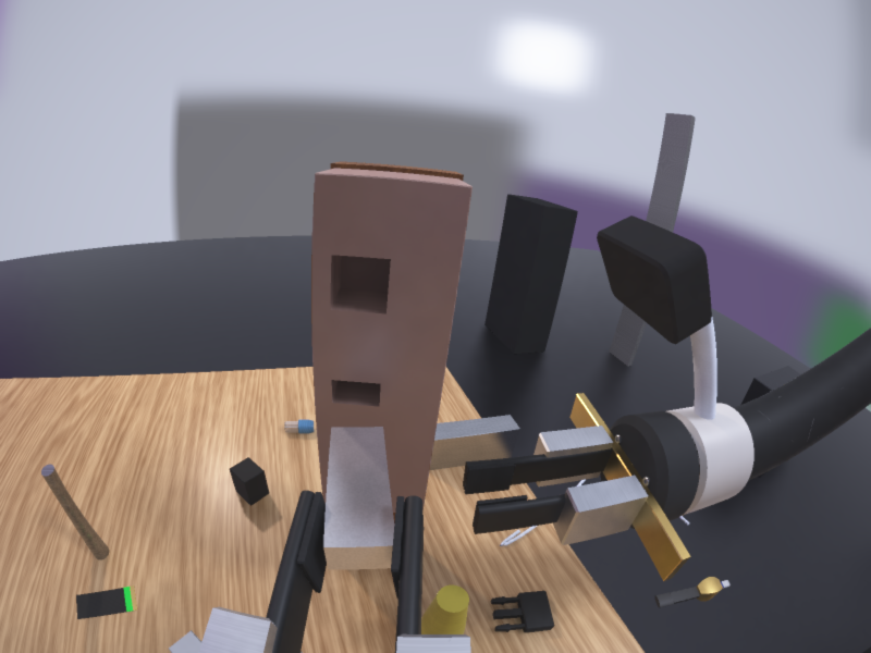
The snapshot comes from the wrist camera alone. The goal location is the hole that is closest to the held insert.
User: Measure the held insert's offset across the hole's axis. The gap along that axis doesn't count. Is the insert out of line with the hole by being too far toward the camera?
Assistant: No
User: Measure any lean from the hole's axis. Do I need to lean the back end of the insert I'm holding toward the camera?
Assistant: No.
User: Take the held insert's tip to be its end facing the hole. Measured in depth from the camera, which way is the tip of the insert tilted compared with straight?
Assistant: Away from the camera
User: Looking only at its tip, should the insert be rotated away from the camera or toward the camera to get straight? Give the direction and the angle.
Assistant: Toward the camera, 5°
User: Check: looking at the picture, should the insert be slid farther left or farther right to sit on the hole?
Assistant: Farther left
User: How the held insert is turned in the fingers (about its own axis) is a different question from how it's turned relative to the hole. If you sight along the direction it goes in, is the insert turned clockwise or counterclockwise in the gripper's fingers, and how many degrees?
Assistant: Clockwise, 4 degrees
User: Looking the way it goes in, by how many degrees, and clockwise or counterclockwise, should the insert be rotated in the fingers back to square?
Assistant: It should be rotated 4° counterclockwise back to square.
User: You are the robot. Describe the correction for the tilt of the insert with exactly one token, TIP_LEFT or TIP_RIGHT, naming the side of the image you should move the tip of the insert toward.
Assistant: TIP_RIGHT
